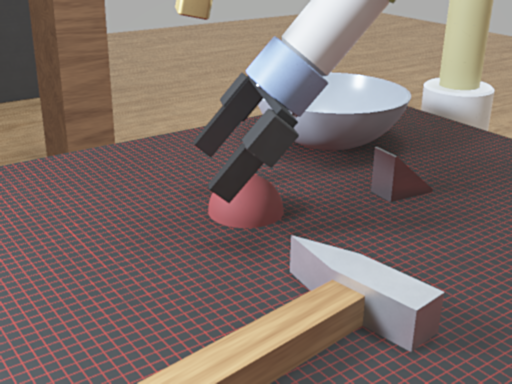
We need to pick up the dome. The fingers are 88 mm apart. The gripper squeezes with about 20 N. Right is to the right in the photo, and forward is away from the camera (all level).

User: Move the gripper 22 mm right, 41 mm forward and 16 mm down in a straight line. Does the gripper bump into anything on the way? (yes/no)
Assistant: yes
